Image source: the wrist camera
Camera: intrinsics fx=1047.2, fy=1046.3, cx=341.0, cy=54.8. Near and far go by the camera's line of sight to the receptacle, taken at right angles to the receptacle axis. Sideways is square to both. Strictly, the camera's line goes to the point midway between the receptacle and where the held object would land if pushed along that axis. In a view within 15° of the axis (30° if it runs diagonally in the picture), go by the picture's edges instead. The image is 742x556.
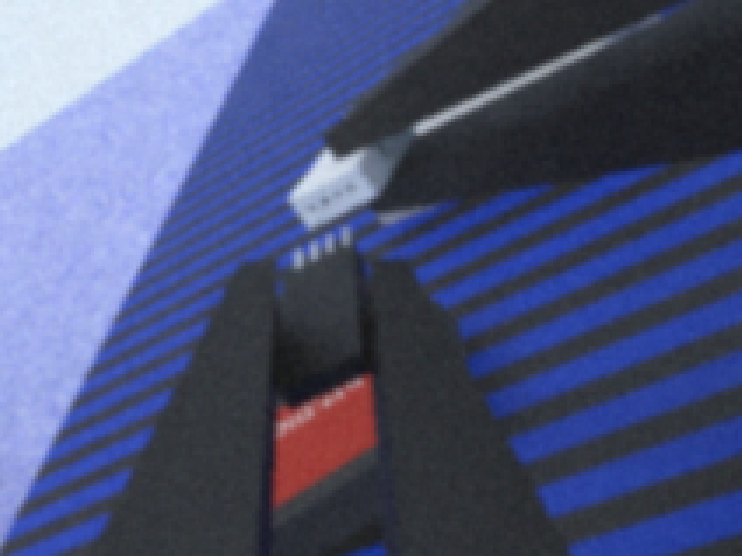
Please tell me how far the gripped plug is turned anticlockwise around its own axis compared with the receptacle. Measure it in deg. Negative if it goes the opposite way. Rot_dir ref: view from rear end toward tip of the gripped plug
-7.0
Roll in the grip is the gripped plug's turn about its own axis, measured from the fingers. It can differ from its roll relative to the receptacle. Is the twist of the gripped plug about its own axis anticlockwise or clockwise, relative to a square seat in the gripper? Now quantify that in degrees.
28.2 degrees anticlockwise
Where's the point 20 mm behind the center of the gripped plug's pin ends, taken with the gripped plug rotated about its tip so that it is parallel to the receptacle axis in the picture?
(270, 321)
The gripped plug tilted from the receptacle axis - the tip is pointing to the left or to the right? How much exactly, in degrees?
16.1 degrees left
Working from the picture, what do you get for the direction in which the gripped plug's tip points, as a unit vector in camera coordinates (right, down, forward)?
[-0.02, -0.33, 0.94]
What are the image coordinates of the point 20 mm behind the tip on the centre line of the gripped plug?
(324, 319)
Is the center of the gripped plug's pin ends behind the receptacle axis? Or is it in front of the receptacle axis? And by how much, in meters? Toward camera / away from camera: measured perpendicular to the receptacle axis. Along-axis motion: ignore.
0.002 m behind
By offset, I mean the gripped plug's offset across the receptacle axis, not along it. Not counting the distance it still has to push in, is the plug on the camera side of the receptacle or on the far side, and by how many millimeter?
On the far side, 2 mm.
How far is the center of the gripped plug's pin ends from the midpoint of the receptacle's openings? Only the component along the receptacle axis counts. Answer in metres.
0.007 m
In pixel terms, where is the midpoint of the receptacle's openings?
(332, 198)
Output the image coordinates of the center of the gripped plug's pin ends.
(323, 240)
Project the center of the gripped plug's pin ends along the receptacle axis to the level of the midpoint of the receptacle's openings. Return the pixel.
(339, 216)
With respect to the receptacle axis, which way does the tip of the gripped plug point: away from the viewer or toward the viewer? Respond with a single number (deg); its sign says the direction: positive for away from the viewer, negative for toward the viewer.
12.7
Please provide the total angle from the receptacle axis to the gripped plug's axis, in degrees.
20.4
